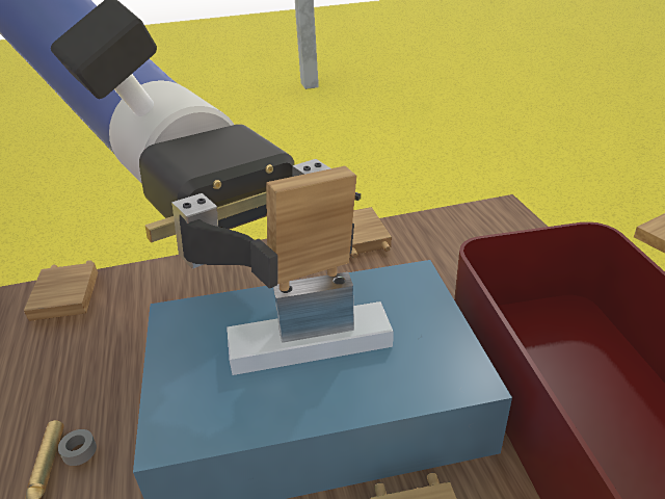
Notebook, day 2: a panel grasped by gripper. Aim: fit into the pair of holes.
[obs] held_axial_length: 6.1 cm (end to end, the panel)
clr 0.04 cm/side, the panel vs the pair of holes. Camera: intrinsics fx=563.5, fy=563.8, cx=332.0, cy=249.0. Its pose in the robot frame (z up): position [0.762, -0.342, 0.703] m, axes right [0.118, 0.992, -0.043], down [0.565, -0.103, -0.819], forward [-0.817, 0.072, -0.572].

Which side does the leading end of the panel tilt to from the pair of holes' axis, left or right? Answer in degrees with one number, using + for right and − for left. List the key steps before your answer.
Leading end at [308, 281]
50 mm back along its center line: [311, 199]
If it were straight, that would be at [301, 199]
The difference has a component of 10.3 px right
At about 2.1 px/mm, that's 10.3 / 2.1 = 4.9 mm
Its upper end leans asin(4.9 / 50) = 6° that way, so its leading end points left
Final answer: -6
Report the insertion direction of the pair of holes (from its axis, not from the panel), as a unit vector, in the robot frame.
[0.00, 0.00, -1.00]
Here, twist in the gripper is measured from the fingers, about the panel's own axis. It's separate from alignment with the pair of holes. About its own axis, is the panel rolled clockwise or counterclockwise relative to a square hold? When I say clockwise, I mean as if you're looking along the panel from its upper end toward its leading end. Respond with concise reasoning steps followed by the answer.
Across its leading end, its midline runs from [279, 290] to [336, 273]
Square in the fingers, that would run from [282, 293] to [333, 270]
So it's rolled about 9° clockwise
Final answer: clockwise
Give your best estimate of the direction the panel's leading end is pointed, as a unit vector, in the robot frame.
[-0.02, -0.10, -0.99]
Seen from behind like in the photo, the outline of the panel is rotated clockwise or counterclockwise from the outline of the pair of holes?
counterclockwise
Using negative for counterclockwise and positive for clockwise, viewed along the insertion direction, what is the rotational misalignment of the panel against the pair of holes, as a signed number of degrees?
-18°
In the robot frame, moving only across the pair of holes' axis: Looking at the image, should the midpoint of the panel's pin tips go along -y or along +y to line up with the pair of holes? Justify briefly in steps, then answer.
Move right ≈ 2.3 mm, along [0.04, 1.00, 0.00]
Move farther from the camera ≈ -1.2 mm, along [-1.00, 0.04, 0.00]
y: 2.3 × 1.0 + -1.2 × 0.04 = 2.3 mm
Final answer: +y
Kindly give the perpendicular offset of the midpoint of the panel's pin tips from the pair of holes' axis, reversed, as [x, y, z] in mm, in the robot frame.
[1.3, 2.2, 0.0]
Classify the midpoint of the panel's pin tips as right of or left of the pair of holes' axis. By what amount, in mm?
left, 2.3 mm
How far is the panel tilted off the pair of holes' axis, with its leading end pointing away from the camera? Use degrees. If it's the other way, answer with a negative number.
1
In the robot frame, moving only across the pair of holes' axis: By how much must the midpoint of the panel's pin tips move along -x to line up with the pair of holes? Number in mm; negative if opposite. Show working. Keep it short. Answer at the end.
Move right ≈ 2.3 mm, along [0.04, 1.00, 0.00]
Move farther from the camera ≈ -1.2 mm, along [-1.00, 0.04, 0.00]
x: 2.3 × 0.04 + -1.2 × -1.0 = 1.3 mm
Final answer: -1.3
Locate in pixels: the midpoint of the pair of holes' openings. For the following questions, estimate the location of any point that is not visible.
[312, 284]
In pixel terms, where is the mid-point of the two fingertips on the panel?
[313, 255]
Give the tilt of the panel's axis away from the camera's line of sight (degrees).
51°
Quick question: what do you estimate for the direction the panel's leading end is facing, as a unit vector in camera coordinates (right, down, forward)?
[-0.06, 0.81, 0.58]
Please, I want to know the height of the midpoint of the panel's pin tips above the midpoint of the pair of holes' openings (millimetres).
1.5 mm
